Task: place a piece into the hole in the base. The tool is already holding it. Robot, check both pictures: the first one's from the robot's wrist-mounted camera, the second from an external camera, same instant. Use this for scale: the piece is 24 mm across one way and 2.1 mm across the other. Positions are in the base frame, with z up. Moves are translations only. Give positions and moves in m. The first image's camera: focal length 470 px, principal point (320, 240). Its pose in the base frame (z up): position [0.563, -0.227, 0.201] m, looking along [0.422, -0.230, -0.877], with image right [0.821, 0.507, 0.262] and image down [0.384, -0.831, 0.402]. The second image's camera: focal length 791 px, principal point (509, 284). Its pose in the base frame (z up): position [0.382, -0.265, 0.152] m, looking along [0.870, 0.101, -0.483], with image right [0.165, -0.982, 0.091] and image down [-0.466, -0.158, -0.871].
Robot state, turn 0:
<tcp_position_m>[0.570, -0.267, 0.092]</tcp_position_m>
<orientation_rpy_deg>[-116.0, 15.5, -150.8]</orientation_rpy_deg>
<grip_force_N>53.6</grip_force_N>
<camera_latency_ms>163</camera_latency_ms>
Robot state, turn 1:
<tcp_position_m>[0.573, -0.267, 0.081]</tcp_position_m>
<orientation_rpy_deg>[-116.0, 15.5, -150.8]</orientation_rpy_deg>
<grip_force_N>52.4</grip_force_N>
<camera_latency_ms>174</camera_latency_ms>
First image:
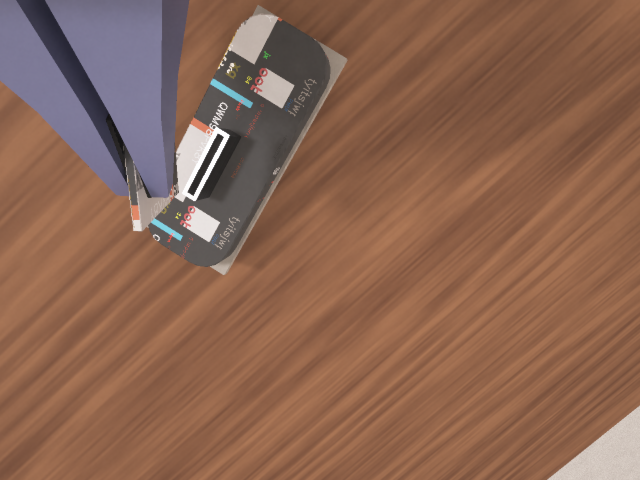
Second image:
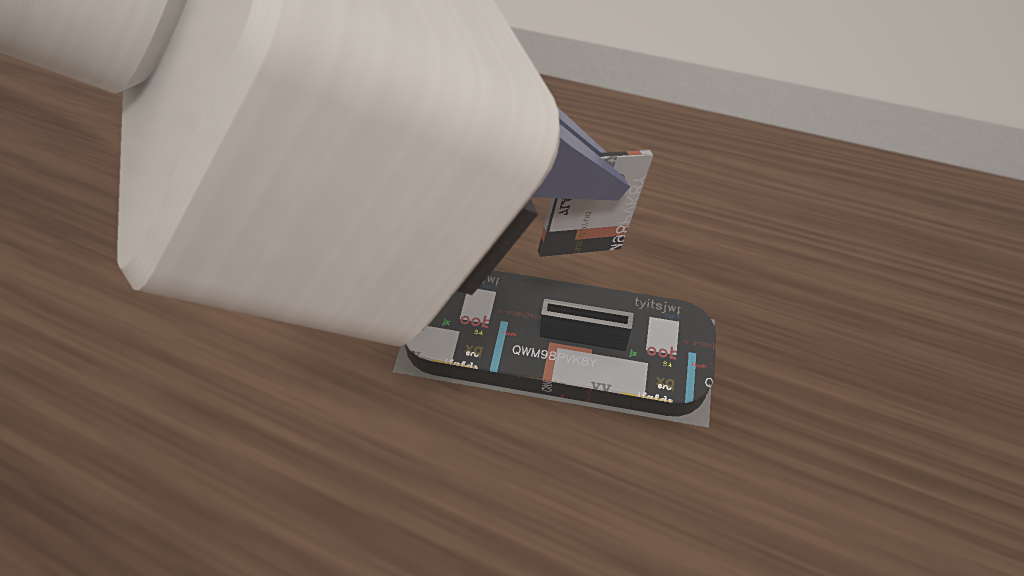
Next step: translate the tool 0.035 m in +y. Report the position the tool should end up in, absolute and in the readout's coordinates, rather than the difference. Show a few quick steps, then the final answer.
Now at [0.573, -0.267, 0.081]
Move by [0.000, 0.035, 0.000]
x: 0.573 + 0.000 = 0.573
y: -0.267 + 0.035 = -0.232
z: 0.081 + 0.000 = 0.081
Answer: [0.573, -0.232, 0.081]

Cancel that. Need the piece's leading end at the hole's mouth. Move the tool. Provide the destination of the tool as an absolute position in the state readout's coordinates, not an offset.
[0.587, -0.272, 0.054]

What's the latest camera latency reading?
174 ms

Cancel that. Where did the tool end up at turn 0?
[0.570, -0.267, 0.092]
